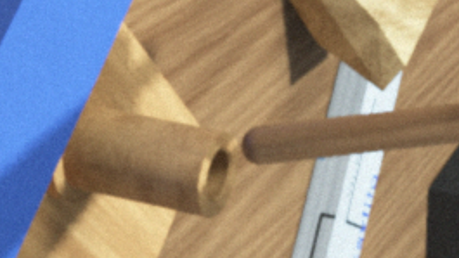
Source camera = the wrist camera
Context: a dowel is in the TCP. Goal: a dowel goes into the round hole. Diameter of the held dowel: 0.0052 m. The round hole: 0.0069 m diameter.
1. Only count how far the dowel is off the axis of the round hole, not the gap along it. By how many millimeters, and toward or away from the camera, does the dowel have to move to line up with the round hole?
5.1 mm away from the camera.
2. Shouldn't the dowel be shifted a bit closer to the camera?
No
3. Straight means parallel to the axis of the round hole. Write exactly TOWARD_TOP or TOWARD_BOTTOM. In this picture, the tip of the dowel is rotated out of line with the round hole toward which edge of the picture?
TOWARD_BOTTOM
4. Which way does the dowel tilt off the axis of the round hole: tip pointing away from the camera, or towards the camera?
Towards
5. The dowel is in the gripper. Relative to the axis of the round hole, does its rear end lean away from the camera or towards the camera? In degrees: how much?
Away, 12°
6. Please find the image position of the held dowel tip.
[241, 147]
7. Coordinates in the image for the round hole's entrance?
[219, 174]
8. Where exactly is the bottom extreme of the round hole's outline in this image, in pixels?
[213, 200]
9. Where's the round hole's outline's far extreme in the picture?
[229, 176]
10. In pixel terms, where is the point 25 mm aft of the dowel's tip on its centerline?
[428, 126]
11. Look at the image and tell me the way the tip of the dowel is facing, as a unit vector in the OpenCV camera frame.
[-0.99, 0.12, 0.02]
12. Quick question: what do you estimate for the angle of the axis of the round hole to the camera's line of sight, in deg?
65°
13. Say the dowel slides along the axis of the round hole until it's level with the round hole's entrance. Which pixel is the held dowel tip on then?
[210, 141]
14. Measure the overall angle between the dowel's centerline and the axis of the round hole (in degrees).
21°
